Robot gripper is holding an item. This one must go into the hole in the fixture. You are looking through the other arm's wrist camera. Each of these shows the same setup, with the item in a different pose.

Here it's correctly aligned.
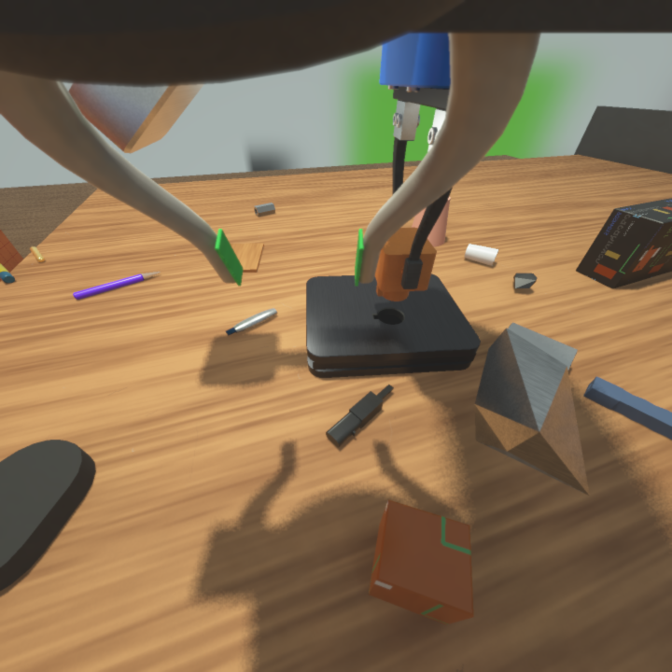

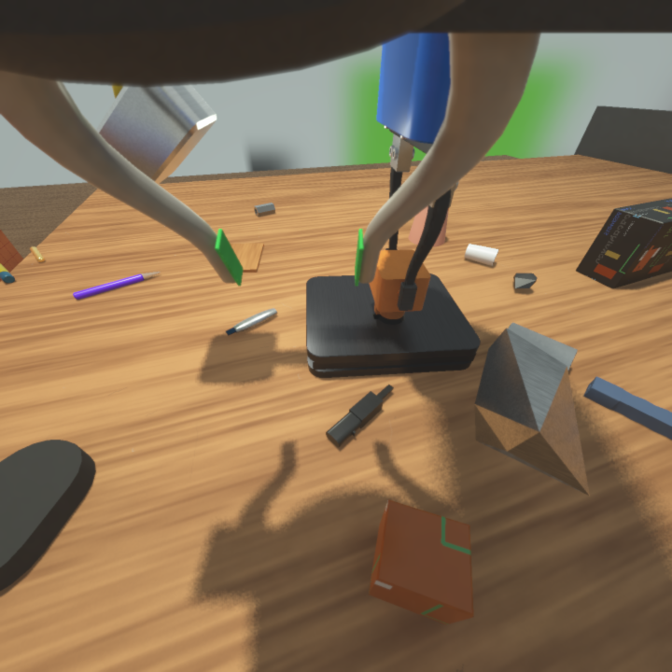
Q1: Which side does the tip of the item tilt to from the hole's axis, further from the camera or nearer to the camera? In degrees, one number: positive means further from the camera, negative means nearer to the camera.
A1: 0
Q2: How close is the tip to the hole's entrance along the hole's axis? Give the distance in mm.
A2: 3.7 mm

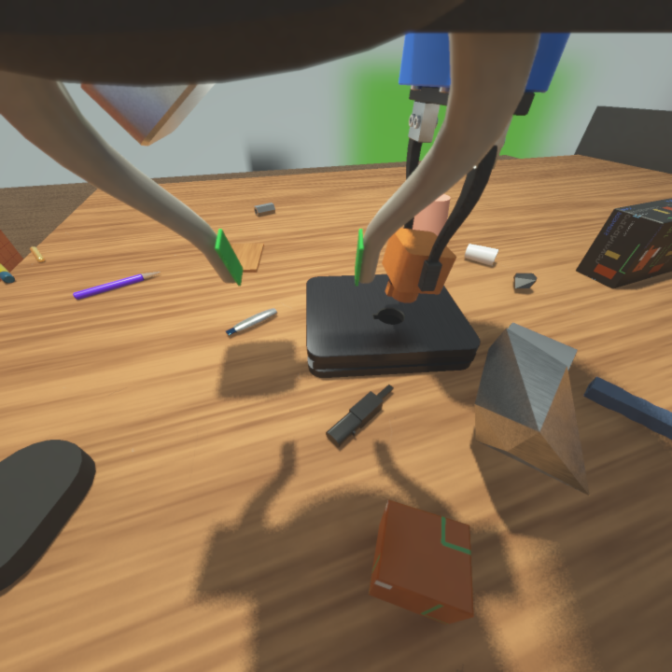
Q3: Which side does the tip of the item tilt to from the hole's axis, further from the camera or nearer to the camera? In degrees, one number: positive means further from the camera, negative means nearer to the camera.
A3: -3
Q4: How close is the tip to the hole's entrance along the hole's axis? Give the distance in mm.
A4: 18.6 mm

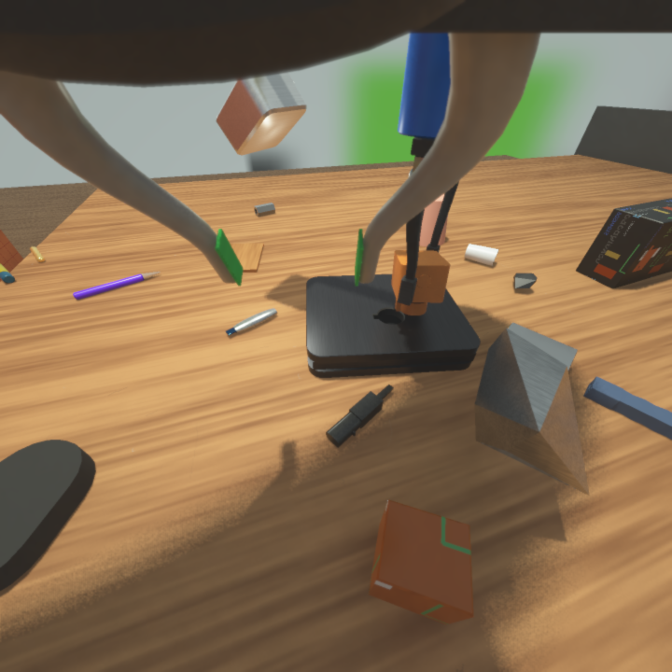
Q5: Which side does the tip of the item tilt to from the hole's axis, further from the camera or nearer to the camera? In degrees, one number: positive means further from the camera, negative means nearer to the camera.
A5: -11
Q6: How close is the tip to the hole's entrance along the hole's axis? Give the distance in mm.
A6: 4.3 mm

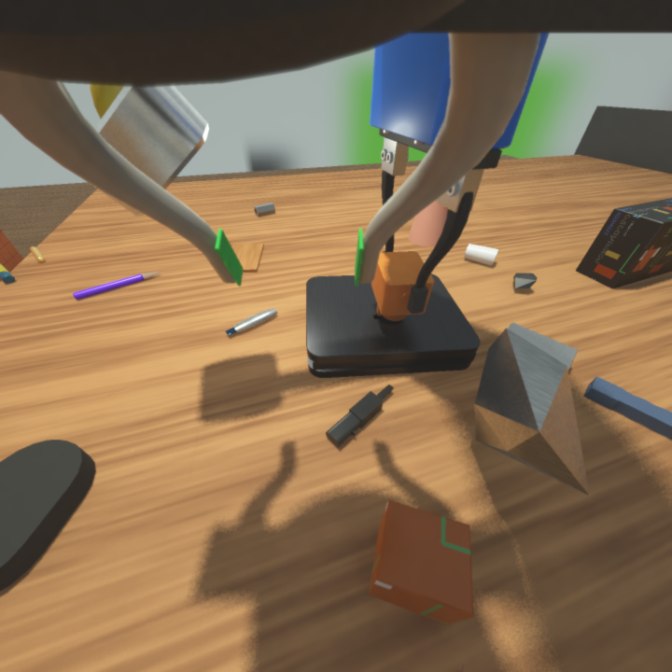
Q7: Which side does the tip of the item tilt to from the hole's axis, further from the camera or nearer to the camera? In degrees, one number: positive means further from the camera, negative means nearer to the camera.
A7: 4
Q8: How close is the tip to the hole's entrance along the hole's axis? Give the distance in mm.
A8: 2.1 mm

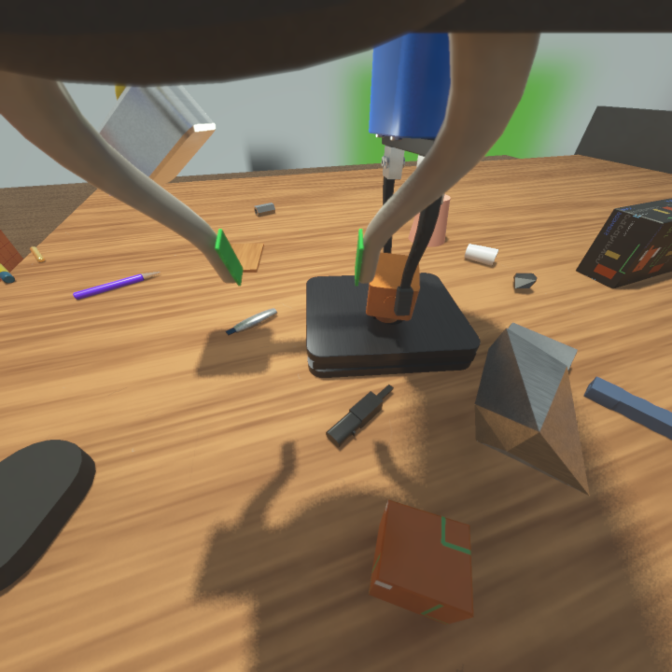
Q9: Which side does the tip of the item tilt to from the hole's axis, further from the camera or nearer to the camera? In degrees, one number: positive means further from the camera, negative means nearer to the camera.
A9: 6
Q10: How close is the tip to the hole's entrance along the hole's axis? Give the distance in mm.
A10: 1.1 mm

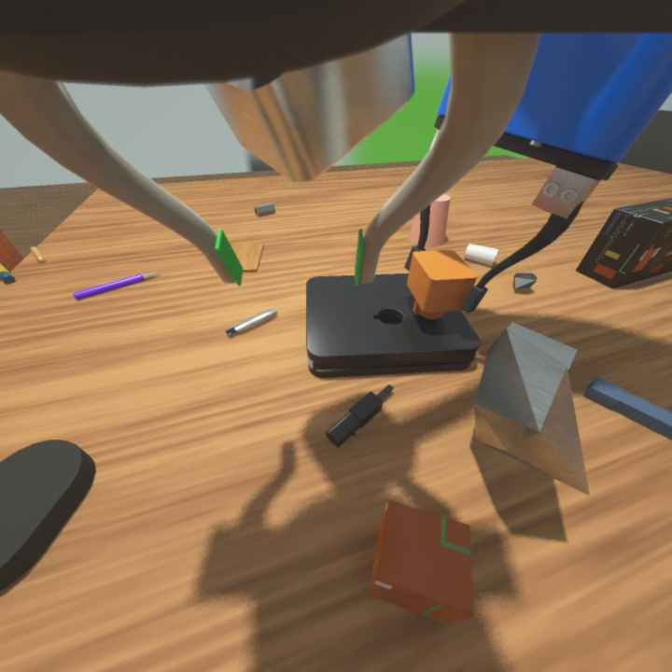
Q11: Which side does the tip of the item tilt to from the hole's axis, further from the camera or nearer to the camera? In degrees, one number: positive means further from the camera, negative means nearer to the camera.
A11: 0
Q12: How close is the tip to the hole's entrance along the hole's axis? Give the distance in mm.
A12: 2.6 mm

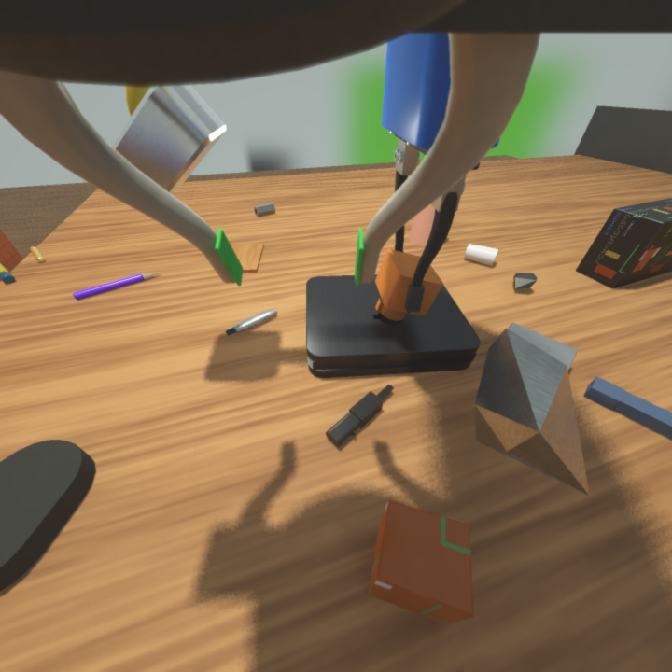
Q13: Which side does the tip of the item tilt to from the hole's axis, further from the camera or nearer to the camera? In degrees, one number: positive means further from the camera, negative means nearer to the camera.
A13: -6
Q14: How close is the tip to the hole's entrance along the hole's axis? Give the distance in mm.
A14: 2.5 mm
